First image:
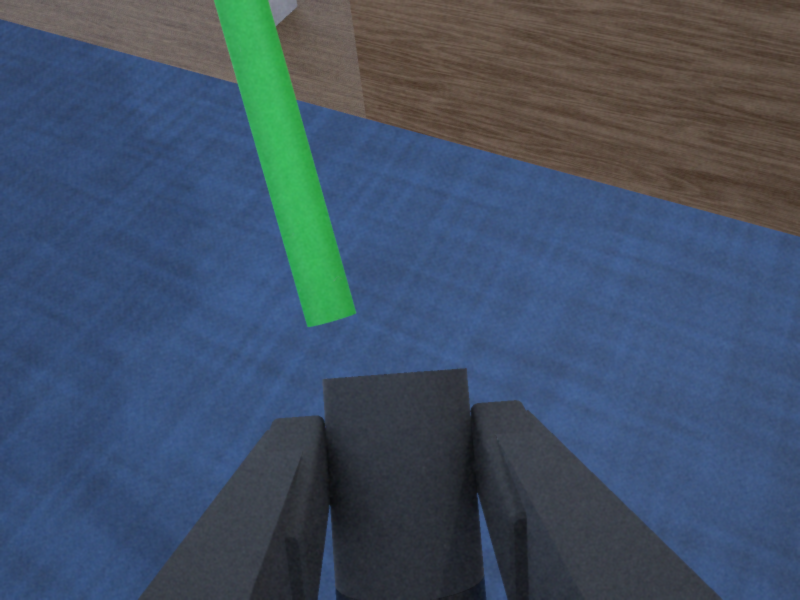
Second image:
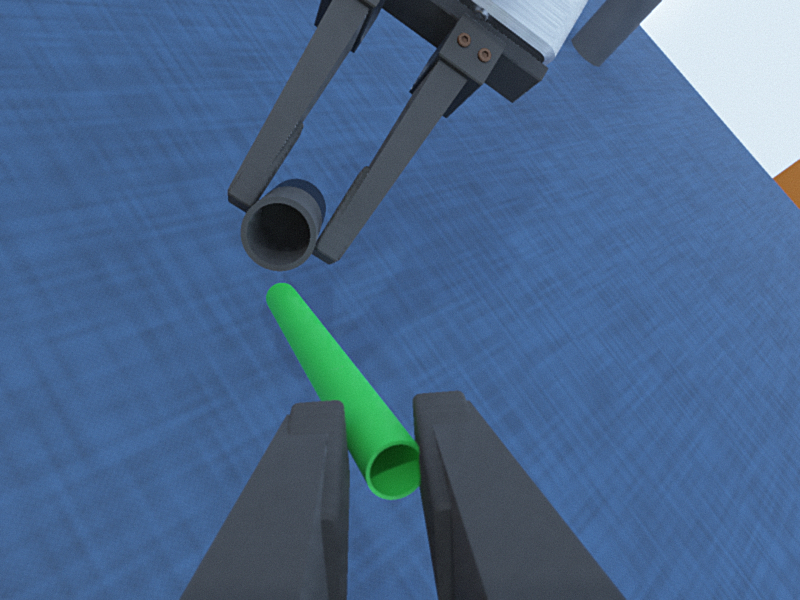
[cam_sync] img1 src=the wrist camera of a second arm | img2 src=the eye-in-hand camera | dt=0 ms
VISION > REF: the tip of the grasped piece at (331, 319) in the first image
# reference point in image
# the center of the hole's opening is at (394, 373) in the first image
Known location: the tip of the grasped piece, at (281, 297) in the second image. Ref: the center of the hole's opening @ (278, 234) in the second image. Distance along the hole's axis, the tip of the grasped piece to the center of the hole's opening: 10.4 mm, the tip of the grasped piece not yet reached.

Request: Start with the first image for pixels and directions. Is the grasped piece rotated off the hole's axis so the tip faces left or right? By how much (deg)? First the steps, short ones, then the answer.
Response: Tip at (331, 319)
50 mm back along its center line: (254, 45)
If it were straight, that would be at (314, 54)
The difference has a component of 56.5 px left
At about 5.56 px/mm, that's 56.5 / 5.56 = 10.2 mm
Its tail end leans asin(10.2 / 50) = 12° that way, so its tip points right
=> 12 degrees right
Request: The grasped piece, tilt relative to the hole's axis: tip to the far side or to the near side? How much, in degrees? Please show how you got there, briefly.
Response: If it were straight, the grasped piece would be seen about 95° from end-on
It's seen about 86° from end-on
Its tail end leans 95 - 86 = 9° to the near side, so its tip points to the far side
=> 9 degrees to the far side
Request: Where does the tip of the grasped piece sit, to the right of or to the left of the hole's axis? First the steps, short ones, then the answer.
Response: Tip at (331, 319), hole at (394, 373)
Gap along the axis ≈ 10.4 mm
Pushed straight in, it lands at (335, 377)
Its miss has a component of 58.9 px left
Scale that way ≈ 5.97 px/mm
Offset = 58.9 / 5.97 = 9.9 mm
=> left
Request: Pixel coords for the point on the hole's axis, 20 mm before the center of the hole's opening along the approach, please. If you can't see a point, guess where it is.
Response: (385, 249)
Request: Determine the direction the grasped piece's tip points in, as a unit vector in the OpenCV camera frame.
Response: [0.27, 0.96, 0.06]
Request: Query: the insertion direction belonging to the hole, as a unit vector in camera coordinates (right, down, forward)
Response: [0.07, 0.99, -0.11]
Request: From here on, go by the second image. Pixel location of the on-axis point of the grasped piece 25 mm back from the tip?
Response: (295, 319)
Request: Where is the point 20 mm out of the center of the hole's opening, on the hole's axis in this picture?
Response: (270, 246)
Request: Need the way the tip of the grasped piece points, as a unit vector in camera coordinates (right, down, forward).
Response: [-0.31, -0.22, 0.92]
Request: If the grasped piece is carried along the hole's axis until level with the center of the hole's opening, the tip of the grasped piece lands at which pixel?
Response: (285, 289)
